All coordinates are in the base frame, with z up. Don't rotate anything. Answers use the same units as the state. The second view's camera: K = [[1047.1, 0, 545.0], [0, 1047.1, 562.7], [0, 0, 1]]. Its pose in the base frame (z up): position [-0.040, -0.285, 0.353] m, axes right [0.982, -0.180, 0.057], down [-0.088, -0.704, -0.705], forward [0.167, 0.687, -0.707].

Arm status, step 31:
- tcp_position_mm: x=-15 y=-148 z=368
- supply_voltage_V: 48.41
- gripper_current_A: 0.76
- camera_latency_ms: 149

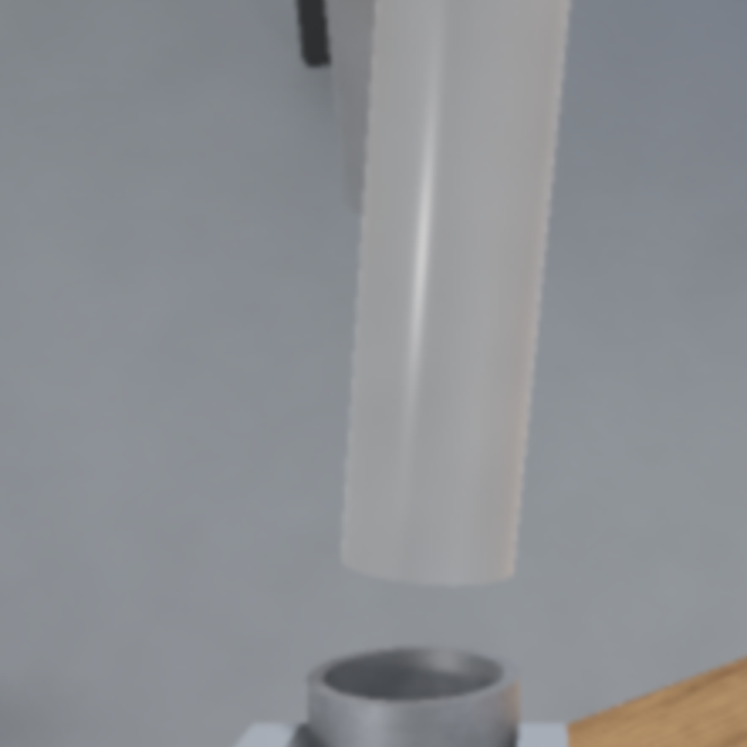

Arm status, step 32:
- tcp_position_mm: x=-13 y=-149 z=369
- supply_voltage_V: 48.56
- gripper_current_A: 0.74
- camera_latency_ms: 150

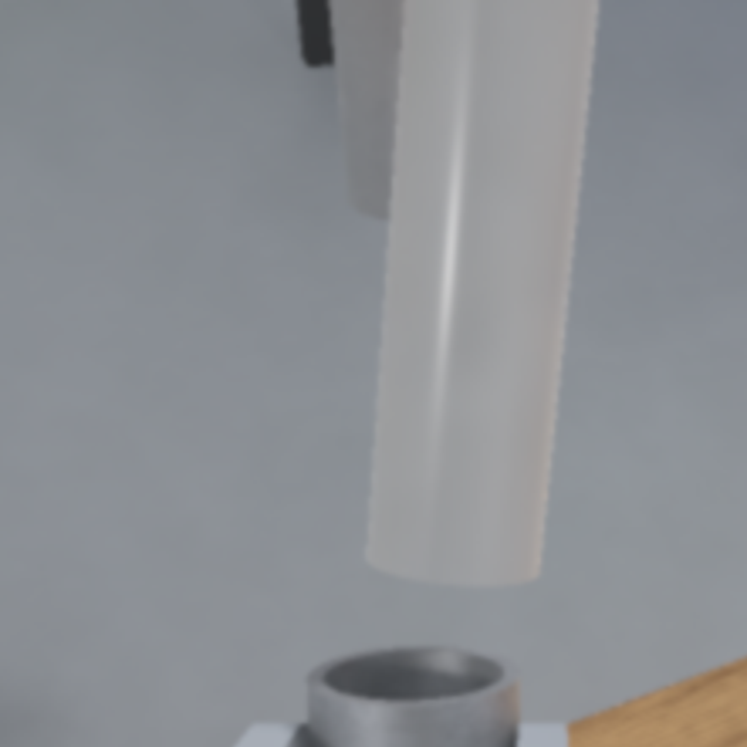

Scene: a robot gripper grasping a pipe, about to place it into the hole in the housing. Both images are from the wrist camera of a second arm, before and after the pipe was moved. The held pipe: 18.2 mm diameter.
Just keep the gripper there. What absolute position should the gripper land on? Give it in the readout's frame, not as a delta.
x=-13 y=-149 z=369
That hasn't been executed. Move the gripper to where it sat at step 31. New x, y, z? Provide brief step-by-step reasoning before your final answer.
Now at x=-13 y=-149 z=369
Move by x=-2 y=1 z=-1
x: -13 - 2 = -15
y: -149 + 1 = -148
z: 369 - 1 = 368
Answer: x=-15 y=-148 z=368
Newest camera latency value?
150 ms
